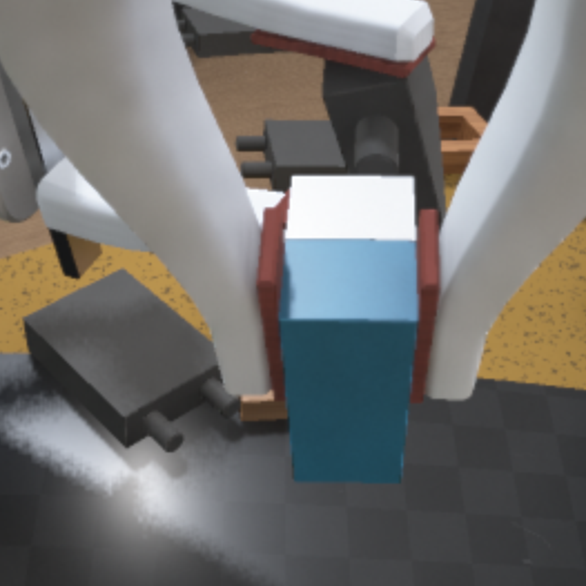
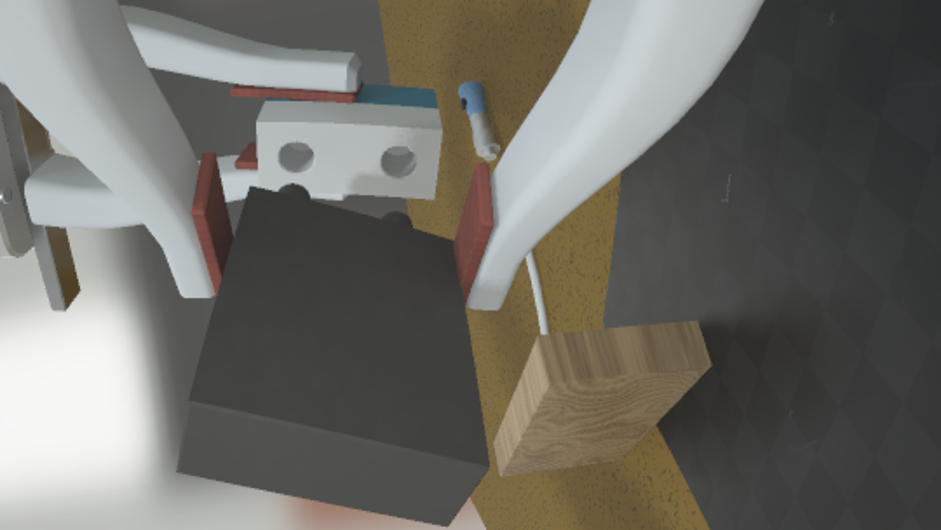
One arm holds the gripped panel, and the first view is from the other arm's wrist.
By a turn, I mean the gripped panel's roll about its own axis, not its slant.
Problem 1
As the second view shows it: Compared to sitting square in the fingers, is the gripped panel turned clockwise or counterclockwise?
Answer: clockwise
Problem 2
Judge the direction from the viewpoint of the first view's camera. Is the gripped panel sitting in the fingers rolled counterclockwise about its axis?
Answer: yes
